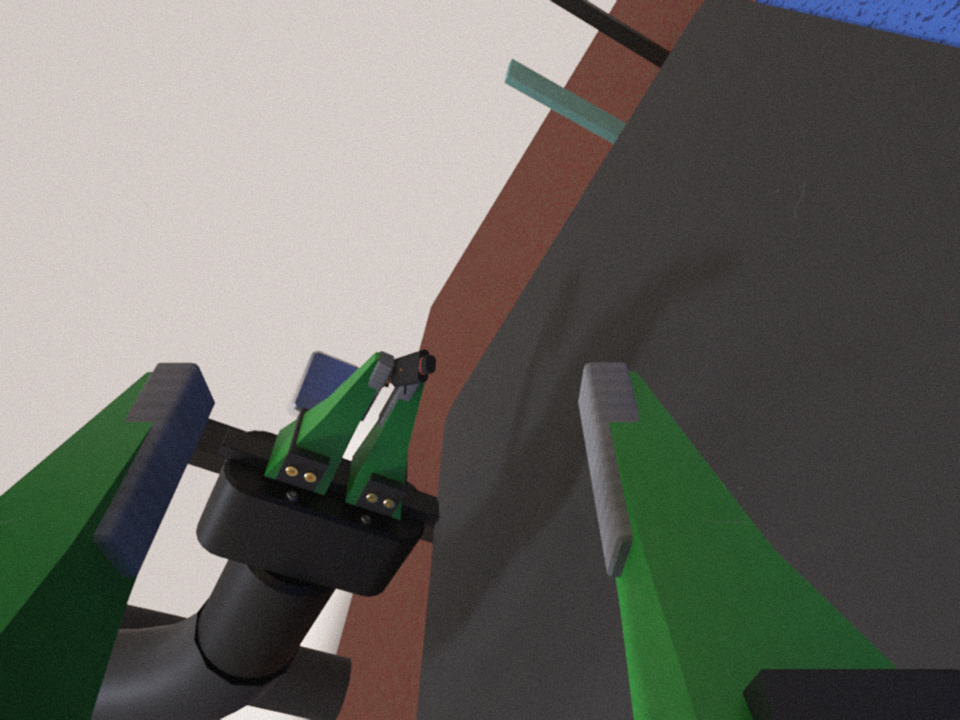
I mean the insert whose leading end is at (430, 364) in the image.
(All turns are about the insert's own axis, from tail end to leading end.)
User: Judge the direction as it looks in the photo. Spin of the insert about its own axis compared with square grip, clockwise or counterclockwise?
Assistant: Counterclockwise
